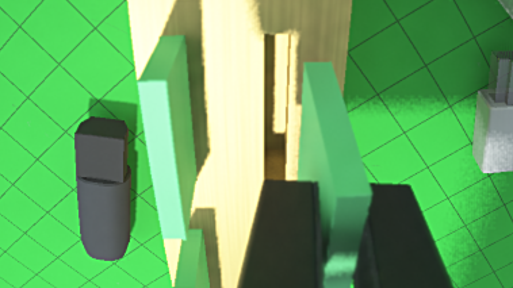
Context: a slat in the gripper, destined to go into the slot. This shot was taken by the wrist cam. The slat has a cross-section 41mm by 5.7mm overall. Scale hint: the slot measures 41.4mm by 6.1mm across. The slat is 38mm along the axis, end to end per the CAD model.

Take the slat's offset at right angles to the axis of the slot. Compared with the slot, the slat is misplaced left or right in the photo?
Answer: Right
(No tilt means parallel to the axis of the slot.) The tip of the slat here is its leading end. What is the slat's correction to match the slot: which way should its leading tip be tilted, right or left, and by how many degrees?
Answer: Right, 4 degrees
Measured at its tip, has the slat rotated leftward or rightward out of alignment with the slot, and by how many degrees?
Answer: Leftward, 4°
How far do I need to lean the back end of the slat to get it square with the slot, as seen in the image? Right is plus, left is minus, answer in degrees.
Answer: -4°
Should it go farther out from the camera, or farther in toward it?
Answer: Farther in toward the camera, 2.3 mm.
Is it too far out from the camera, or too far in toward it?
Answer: Too far out from the camera, 2.3 mm.
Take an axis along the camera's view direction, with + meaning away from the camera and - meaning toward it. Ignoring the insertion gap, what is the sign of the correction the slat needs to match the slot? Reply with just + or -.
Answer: -
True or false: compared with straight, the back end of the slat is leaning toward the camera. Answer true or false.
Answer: false
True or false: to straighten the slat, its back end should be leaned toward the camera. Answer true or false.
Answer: true
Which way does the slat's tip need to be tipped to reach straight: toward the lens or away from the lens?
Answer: Away from the lens, by 9°.
